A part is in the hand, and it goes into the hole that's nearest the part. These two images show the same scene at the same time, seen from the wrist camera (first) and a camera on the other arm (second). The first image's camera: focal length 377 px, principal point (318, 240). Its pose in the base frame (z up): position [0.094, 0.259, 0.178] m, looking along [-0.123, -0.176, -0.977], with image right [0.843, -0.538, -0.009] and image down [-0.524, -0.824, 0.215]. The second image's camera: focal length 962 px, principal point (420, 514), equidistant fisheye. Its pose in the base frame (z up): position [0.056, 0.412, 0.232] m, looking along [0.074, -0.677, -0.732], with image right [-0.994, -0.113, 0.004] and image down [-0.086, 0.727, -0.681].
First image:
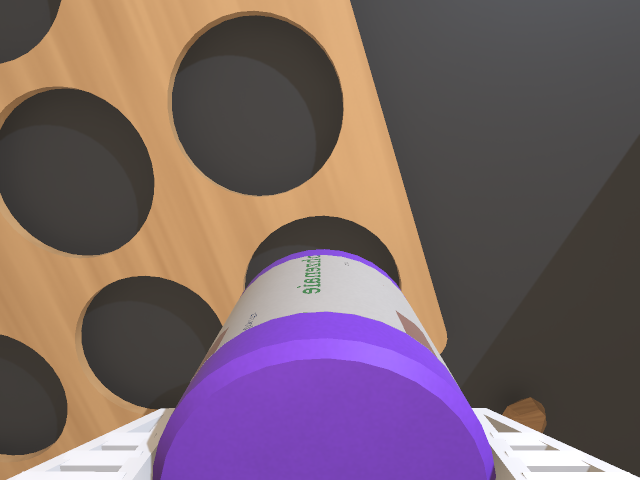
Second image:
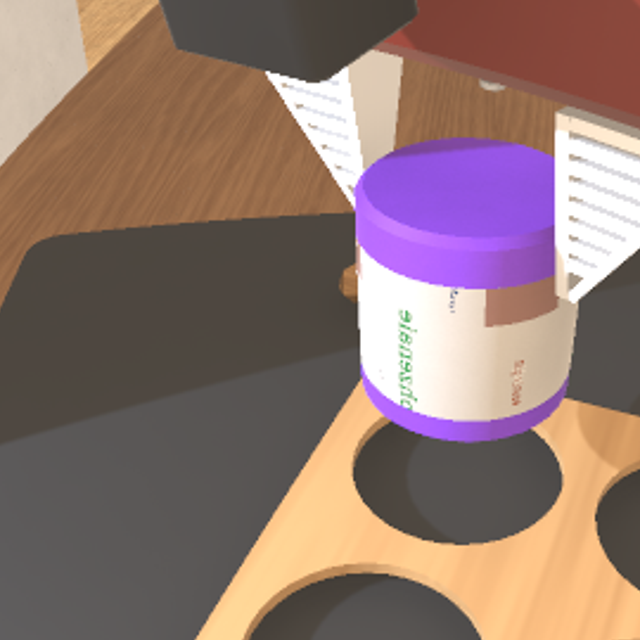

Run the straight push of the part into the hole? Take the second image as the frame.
Yes. It's lined up and straight, so guide it straight in.

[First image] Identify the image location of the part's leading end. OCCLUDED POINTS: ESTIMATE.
(322, 334)

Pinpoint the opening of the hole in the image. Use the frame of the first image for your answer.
(322, 294)

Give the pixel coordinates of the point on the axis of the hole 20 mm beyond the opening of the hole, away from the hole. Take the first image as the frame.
(322, 316)

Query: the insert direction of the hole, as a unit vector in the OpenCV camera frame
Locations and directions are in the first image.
[0.01, -0.21, 0.98]

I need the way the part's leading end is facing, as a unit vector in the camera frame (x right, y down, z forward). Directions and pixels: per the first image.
[0.01, -0.21, 0.98]

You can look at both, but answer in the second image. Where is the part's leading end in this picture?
(464, 377)

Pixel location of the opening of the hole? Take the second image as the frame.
(458, 464)

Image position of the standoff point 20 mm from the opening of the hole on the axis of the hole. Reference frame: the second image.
(460, 411)

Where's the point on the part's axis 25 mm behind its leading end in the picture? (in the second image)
(468, 299)

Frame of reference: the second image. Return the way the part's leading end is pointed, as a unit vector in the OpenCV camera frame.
[0.00, 0.68, 0.73]

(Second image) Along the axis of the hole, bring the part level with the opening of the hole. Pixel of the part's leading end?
(460, 462)

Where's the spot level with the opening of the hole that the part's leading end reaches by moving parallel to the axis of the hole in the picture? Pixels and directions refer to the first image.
(322, 297)
